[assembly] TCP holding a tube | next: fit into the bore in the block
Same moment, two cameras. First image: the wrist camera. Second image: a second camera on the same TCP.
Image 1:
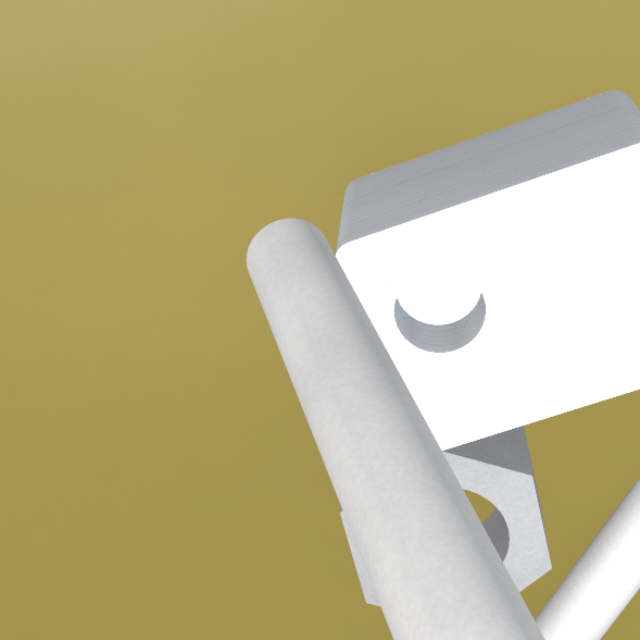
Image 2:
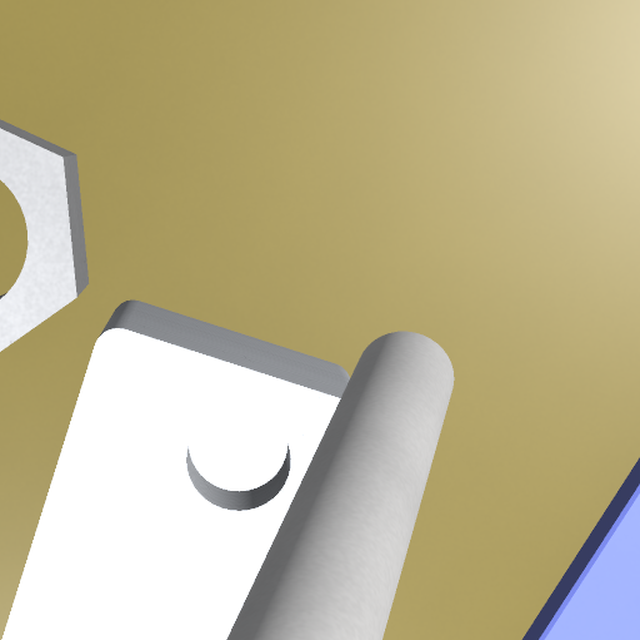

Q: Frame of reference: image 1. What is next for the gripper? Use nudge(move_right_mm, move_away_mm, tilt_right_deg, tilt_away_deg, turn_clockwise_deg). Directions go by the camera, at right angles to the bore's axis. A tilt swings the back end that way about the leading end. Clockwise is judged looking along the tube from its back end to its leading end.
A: nudge(26.0, 8.3, -17, -3, 0)
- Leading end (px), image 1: (288, 257)
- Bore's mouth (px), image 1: (439, 311)
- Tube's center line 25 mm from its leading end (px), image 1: (321, 328)
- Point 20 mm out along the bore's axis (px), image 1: (442, 363)
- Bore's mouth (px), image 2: (238, 460)
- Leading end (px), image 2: (404, 376)
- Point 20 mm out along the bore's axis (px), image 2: (239, 494)
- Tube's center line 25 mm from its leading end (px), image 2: (380, 441)
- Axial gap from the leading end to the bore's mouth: 2.2 mm
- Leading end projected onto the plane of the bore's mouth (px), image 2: (402, 374)
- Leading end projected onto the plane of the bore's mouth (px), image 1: (289, 252)

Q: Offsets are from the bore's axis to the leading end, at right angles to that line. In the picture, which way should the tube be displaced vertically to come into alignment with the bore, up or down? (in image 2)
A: Down

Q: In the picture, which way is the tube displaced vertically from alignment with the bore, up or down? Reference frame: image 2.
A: Up
